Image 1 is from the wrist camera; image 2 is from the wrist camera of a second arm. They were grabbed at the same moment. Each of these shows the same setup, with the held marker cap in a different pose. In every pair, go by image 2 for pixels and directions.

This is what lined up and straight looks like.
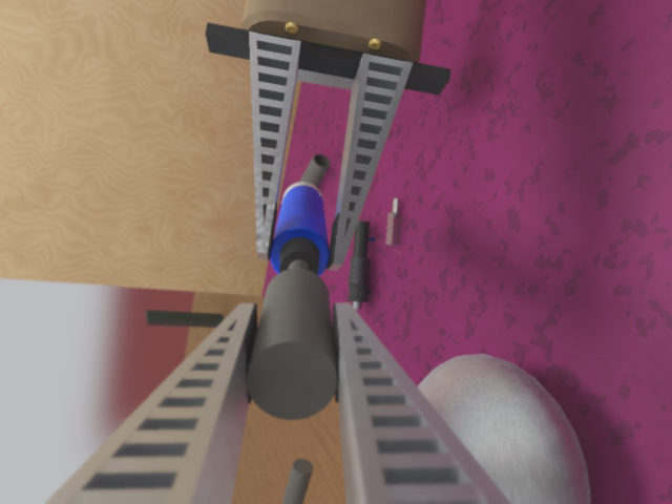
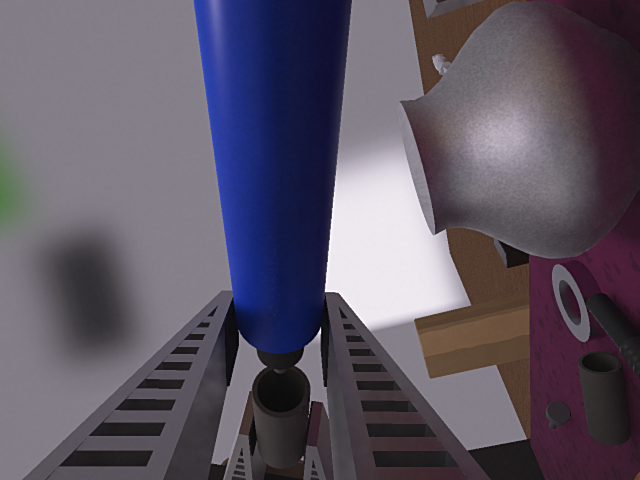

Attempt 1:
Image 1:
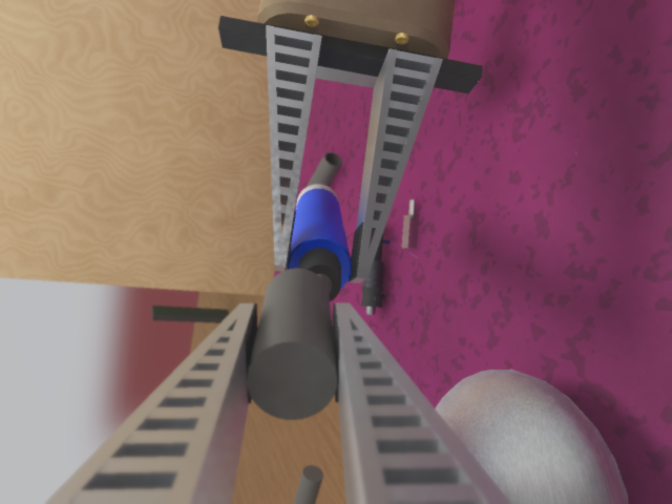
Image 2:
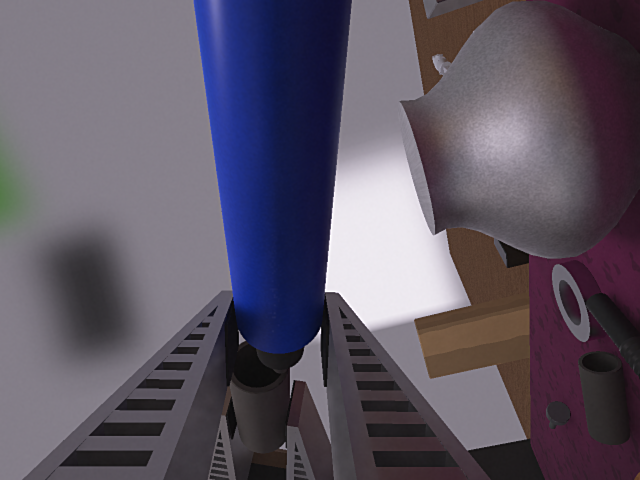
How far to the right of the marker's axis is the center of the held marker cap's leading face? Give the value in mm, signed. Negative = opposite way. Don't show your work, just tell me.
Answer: -7.1
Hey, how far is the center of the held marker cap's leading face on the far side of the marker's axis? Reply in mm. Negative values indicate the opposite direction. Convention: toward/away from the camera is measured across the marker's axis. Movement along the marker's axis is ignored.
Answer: 1.8
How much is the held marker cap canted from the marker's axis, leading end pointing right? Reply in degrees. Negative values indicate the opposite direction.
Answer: 0
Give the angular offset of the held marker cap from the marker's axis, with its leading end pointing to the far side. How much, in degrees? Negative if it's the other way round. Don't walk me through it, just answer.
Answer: 1
